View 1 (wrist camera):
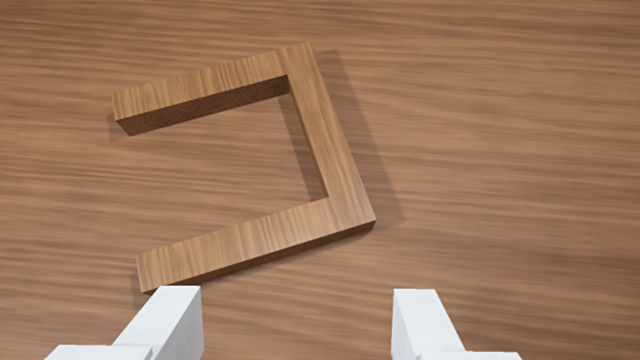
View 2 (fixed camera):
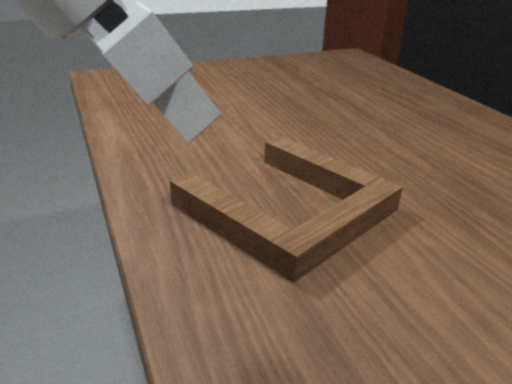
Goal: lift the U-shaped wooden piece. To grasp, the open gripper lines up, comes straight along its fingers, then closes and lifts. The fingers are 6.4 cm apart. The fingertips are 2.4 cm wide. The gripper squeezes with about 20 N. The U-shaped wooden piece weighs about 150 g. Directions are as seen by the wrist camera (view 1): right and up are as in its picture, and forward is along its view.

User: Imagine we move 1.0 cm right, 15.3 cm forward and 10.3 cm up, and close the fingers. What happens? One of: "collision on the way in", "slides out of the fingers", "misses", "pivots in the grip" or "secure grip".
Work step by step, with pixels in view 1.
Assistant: Open fingertips: [277, 99] and [369, 99]
Their height above the table: 3.4 cm
Way in: clear.
Between the pads: nothing. They close 0.3 cm short of it.
Answer: misses

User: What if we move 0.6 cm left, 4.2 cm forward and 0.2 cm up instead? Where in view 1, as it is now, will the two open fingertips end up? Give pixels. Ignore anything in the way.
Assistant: [216, 281] and [362, 283]
